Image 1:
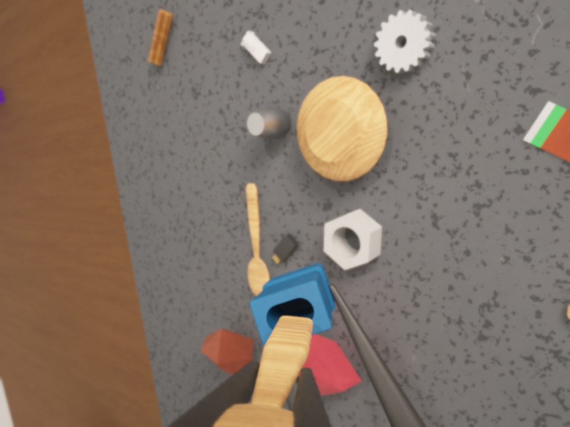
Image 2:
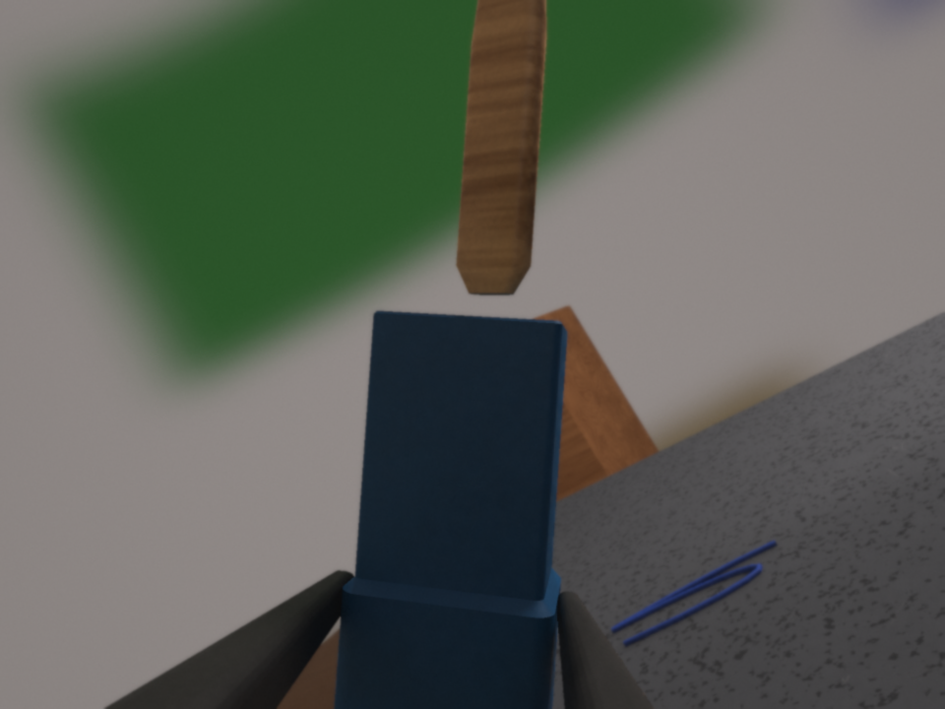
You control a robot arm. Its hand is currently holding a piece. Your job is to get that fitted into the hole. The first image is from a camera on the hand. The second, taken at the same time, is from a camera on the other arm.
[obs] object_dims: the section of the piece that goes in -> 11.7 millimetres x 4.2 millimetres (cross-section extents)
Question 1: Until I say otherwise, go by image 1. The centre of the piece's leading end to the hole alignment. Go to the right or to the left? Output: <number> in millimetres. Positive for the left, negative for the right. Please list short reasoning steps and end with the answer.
Leading end at (296, 320), hole at (290, 315)
Gap along the axis ≈ 3.8 mm
Pushed straight in, it lands at (297, 318)
Its miss has a component of 7.5 px to the right
Scale that way ≈ 2.8 px/mm
Offset = 7.5 / 2.8 = 2.7 mm
Answer: +2.7
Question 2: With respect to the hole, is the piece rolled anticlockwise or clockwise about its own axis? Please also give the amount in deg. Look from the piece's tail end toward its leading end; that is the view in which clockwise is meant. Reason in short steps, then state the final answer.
Across its leading end, its midline runs from (286, 319) to (306, 321)
Matched to the hole, that would run from (287, 323) to (306, 317)
So it's rolled about 23° clockwise
Answer: clockwise, 23°
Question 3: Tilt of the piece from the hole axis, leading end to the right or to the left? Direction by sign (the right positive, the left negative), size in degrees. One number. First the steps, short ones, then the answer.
Leading end at (296, 320)
50 mm back along its center line: (279, 368)
If it were straight, that would be at (279, 368)
The difference has a component of 0.0 px to the left
At about 4.34 px/mm, that's 0.0 / 4.34 = 0.0 mm
Its tail end leans asin(0.0 / 50) = 0° that way
Answer: 0
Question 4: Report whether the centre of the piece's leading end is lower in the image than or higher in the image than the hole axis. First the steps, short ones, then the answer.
Leading end at (296, 320), hole at (290, 315)
Gap along the axis ≈ 3.8 mm
Pushed straight in, it lands at (297, 318)
Its miss has a component of 3.2 px toward the bottom of the picture
Scale that way ≈ 2.82 px/mm
Offset = 3.2 / 2.82 = 1.1 mm
Answer: lower
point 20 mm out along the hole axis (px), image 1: (284, 328)
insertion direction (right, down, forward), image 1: [0.11, 0.02, 0.99]
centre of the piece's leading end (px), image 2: (490, 294)
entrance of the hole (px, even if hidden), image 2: (476, 320)
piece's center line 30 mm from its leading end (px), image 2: (505, 83)
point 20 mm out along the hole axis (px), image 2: (485, 183)
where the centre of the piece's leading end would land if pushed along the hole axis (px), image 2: (488, 320)
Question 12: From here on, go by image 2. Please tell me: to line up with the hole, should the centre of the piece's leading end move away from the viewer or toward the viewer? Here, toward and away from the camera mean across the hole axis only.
away
